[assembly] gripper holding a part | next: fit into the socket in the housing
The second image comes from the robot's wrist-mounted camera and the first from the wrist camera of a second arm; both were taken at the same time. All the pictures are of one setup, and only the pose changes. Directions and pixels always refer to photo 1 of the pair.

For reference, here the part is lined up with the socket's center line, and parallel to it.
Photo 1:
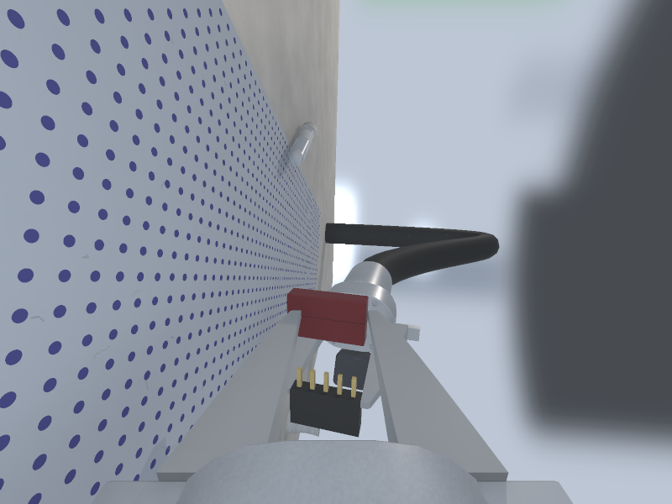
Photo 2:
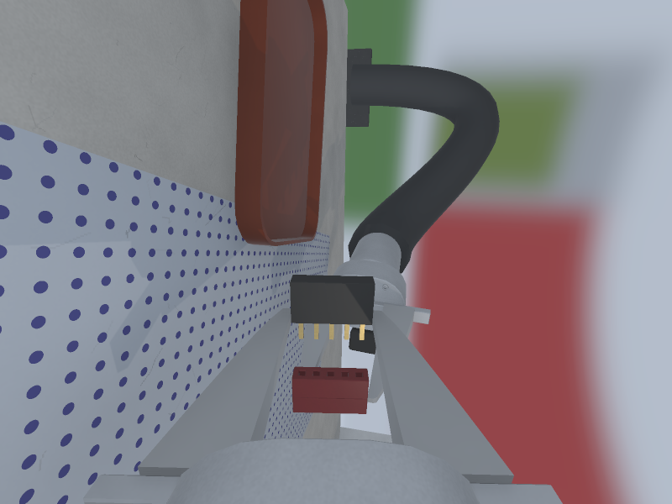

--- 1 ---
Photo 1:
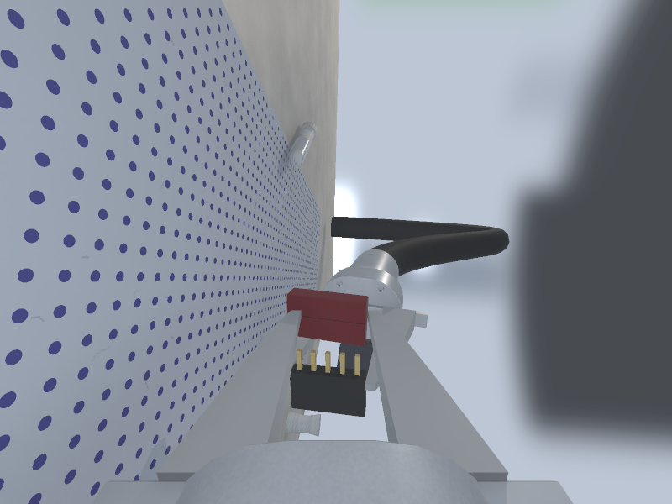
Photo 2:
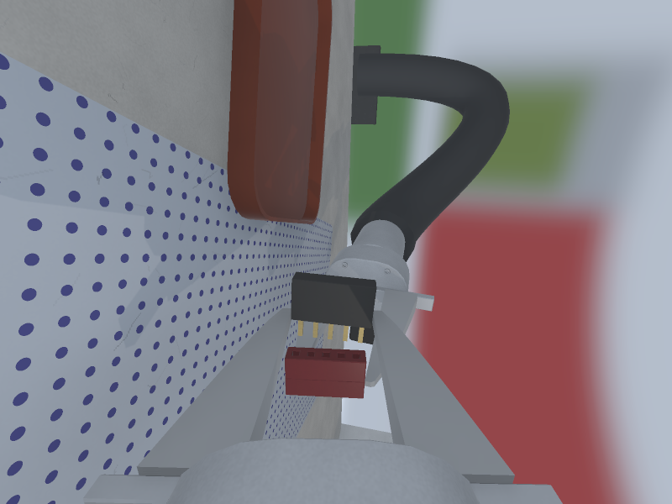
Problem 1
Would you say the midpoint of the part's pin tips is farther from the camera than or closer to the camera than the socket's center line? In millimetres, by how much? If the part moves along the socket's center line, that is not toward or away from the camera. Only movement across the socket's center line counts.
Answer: 4.8 mm closer

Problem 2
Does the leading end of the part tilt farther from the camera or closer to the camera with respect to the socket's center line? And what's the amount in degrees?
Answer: 0°

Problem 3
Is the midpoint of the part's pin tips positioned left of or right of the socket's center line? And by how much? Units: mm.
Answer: 0.6 mm right

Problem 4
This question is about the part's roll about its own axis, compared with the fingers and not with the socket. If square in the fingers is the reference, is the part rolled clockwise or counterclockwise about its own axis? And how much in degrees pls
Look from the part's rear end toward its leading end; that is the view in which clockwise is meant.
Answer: 5° clockwise

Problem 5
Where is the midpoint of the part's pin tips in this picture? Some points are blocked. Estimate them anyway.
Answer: (327, 352)

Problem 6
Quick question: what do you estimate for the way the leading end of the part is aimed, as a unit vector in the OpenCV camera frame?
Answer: [-0.02, -0.97, -0.24]

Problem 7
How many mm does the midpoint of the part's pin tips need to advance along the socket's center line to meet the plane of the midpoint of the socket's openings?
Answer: 7.0 mm

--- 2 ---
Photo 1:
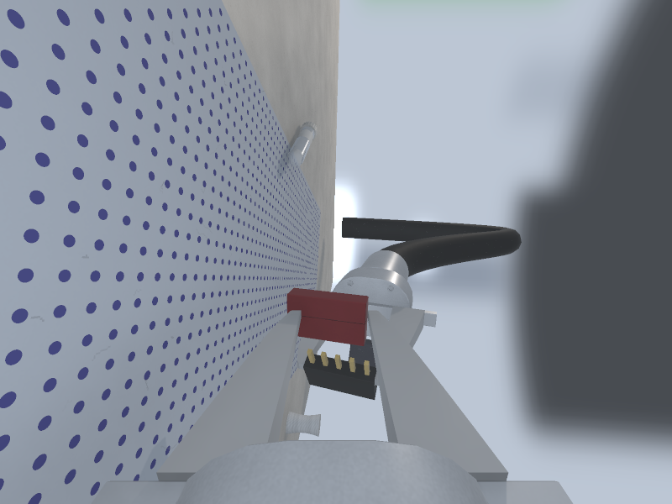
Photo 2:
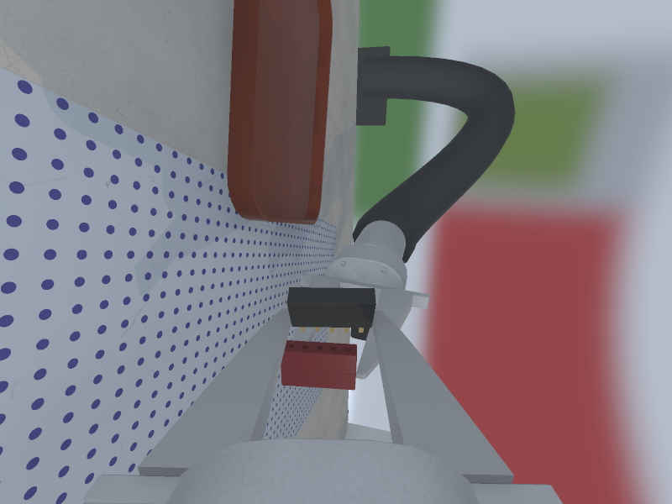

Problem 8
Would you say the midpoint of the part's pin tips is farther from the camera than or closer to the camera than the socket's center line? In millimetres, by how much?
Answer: 4.5 mm closer

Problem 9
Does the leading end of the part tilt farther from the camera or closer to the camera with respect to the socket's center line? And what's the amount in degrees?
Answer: 28° closer

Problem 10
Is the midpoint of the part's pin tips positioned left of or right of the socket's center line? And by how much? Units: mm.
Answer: 5.8 mm right

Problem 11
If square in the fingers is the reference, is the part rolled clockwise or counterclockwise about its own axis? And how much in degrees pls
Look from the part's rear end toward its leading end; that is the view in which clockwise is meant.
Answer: 0°

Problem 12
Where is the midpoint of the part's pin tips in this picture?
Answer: (337, 356)

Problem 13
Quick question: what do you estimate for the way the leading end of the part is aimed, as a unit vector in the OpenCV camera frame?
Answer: [-0.11, -0.74, -0.66]

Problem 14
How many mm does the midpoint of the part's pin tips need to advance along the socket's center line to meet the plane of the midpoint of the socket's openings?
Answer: 9.6 mm

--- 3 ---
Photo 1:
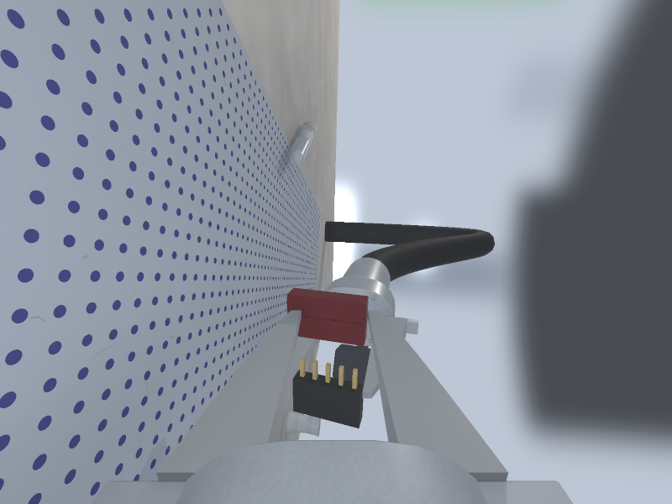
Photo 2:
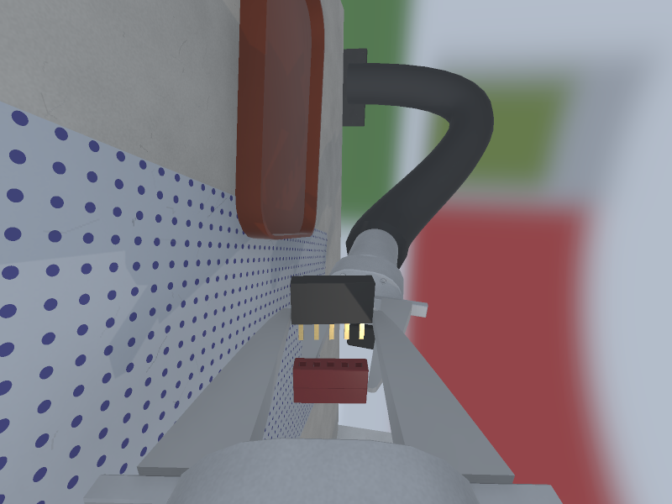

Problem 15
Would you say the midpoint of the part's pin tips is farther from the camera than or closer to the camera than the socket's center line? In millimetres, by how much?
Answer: 3.9 mm farther

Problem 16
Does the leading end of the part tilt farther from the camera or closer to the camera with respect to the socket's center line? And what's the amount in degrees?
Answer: 0°

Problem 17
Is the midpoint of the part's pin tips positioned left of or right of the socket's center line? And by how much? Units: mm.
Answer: 1.0 mm right

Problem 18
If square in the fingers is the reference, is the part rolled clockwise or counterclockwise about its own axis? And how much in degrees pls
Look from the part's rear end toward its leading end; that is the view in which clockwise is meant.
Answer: 4° counterclockwise

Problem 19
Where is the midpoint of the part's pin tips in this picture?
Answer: (328, 364)

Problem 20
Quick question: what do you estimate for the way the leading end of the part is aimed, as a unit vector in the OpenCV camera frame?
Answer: [0.02, -0.97, -0.24]

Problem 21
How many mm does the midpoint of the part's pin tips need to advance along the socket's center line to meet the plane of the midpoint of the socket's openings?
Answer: 20.2 mm
